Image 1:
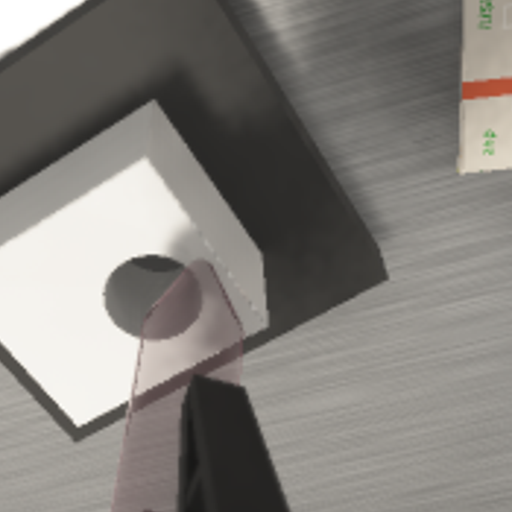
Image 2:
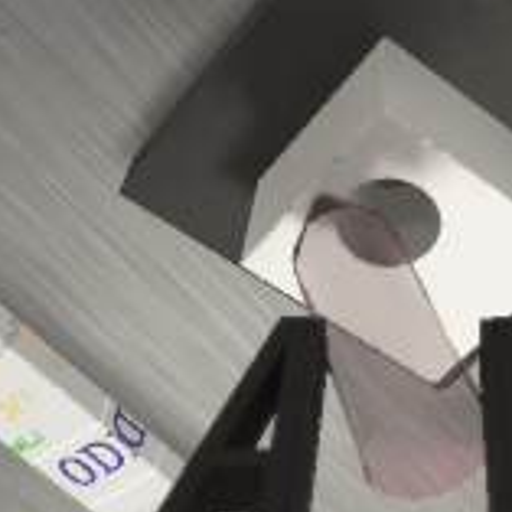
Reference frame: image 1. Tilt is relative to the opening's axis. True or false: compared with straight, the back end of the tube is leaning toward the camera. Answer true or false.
false

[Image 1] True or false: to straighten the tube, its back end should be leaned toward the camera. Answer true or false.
true

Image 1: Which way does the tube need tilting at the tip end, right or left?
Left

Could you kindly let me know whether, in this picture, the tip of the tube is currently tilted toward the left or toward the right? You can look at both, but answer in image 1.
The tip is tilted toward the right.

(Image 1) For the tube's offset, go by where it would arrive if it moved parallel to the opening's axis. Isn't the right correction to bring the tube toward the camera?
No

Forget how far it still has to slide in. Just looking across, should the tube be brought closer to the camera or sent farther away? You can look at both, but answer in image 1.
farther away

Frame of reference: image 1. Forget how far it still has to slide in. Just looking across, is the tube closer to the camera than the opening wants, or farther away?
closer

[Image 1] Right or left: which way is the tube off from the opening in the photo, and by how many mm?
Right, 8.8 mm

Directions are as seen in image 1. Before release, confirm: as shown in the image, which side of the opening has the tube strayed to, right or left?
Right
